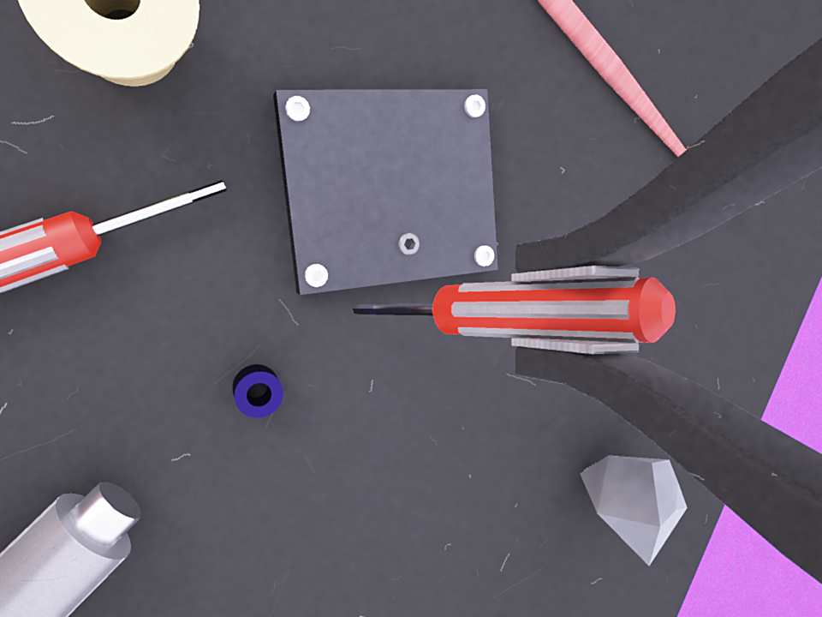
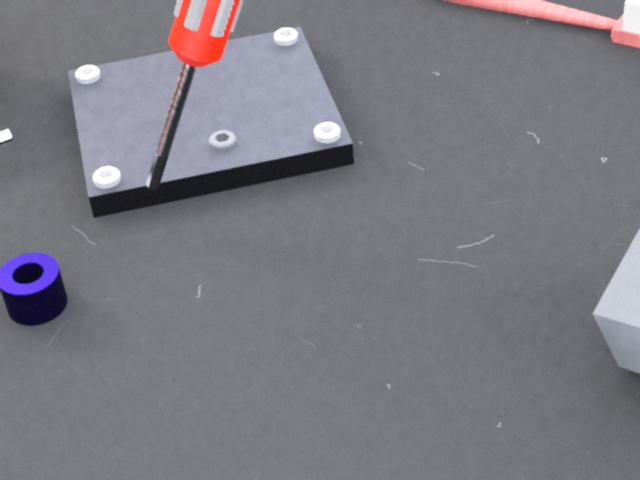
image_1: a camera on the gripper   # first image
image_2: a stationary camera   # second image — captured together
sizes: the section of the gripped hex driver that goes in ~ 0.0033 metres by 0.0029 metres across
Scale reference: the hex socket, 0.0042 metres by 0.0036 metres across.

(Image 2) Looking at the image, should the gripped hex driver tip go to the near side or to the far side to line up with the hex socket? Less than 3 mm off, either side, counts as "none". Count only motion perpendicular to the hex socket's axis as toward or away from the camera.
Far side
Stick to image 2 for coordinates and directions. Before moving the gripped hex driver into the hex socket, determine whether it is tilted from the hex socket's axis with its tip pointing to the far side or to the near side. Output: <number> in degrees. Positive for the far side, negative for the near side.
-5
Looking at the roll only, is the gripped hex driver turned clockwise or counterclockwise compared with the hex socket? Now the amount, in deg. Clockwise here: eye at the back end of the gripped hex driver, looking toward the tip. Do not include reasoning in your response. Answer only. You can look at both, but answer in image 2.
Clockwise, 18°
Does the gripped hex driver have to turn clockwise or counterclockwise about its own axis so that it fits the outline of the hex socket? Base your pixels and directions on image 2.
Counterclockwise
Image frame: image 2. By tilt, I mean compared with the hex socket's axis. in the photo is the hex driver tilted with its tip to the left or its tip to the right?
left
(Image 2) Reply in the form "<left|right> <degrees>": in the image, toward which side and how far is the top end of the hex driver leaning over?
right 24
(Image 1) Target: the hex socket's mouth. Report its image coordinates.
(409, 244)
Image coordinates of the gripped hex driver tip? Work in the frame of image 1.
(356, 309)
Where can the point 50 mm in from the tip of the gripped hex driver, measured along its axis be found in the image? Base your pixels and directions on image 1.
(481, 309)
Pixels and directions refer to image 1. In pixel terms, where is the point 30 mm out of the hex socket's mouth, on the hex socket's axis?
(447, 246)
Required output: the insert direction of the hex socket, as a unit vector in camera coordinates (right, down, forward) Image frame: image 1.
[-0.36, -0.13, 0.92]
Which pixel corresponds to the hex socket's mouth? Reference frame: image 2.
(222, 137)
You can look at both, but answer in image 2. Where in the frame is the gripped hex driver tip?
(152, 186)
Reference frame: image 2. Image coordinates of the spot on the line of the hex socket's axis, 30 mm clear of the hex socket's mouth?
(207, 40)
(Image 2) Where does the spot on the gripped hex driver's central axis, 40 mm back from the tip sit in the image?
(196, 45)
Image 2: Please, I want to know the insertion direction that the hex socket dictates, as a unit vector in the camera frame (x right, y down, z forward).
[0.07, 0.74, 0.66]
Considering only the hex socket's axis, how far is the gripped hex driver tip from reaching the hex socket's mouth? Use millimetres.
2.9 mm
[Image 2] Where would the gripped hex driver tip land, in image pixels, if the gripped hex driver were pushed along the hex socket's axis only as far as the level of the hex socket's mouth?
(153, 195)
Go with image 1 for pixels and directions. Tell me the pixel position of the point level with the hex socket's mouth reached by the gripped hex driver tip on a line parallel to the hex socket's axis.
(353, 308)
